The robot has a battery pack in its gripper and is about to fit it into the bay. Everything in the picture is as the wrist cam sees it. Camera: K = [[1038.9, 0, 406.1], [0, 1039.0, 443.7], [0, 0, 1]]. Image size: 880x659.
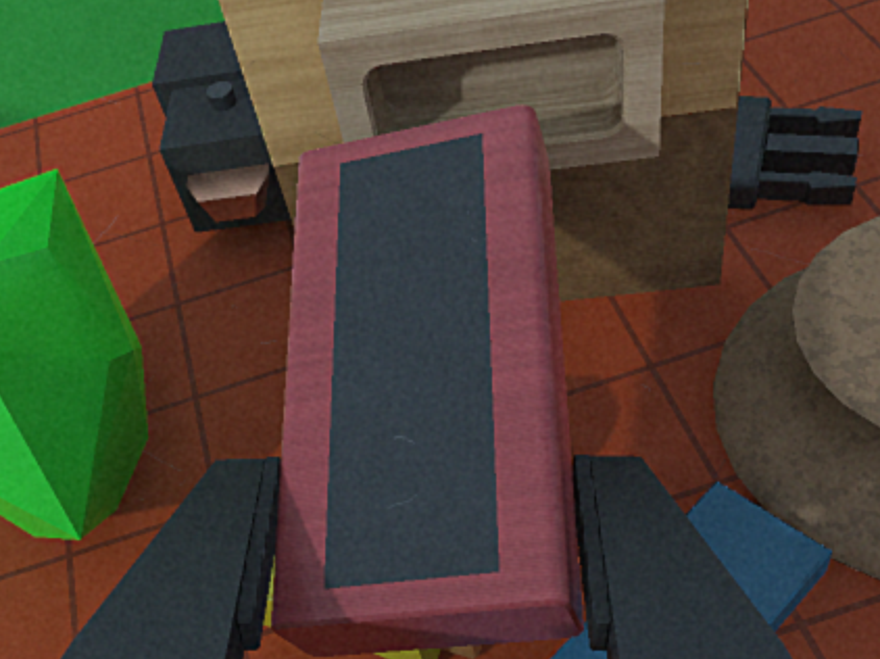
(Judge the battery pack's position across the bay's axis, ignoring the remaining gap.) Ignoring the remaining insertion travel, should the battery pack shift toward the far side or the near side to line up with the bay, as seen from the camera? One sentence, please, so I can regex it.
It should shift toward the near side.

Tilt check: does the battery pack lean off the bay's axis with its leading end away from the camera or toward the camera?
Toward

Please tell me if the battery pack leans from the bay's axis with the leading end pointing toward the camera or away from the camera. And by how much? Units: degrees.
Toward, 11 degrees

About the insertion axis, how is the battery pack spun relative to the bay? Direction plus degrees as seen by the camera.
CCW 7°

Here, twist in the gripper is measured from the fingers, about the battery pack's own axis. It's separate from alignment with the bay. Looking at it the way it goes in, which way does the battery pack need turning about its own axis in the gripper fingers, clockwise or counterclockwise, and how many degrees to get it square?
14° clockwise

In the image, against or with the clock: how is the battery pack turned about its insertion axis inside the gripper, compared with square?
against the clock

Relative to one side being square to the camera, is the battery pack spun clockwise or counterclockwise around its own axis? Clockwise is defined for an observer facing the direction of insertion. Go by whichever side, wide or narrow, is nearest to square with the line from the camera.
Counterclockwise

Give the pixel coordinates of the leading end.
[424, 159]

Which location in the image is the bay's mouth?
[496, 102]

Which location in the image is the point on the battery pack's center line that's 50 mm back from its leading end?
[426, 407]

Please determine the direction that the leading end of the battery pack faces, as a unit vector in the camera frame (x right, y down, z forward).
[0.00, -0.90, 0.44]

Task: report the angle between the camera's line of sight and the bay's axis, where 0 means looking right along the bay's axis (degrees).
35 degrees

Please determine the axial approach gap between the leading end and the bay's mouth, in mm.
9.1 mm

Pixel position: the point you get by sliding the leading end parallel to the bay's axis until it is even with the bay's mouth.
[424, 127]

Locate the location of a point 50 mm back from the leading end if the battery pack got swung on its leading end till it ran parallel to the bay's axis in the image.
[421, 373]

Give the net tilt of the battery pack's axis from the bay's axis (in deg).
11 degrees
